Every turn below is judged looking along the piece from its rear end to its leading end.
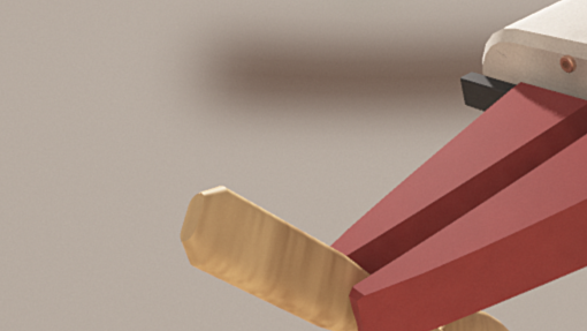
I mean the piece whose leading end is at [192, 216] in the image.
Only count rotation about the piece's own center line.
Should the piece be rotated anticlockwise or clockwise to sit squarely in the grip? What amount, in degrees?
Anticlockwise, 30 deg

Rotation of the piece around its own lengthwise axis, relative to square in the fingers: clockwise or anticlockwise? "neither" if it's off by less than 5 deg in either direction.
Clockwise
